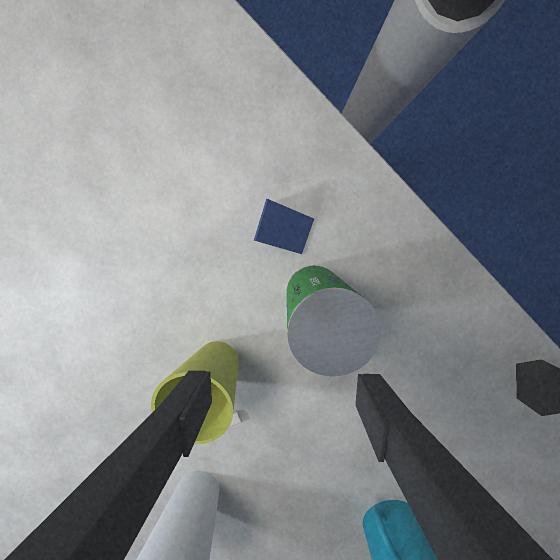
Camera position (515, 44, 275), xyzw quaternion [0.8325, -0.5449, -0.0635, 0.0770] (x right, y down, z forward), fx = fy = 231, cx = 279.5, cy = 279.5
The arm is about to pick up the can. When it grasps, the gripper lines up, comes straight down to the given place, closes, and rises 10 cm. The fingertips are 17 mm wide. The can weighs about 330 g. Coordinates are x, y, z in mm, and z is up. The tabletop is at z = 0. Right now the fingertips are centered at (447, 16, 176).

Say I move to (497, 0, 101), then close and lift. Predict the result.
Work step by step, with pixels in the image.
Open fingertips: (283, 278) and (375, 279)
Their height above the table: 101 mm
Way in: clear.
The fingers overlap it by 21 mm from their tips.
They meet a corner or a slope.
That's too steep for friction to hold.
Answer: It slips out as the fingers close.

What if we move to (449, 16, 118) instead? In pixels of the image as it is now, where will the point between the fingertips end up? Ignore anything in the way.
(284, 334)

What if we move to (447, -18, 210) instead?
(371, 486)
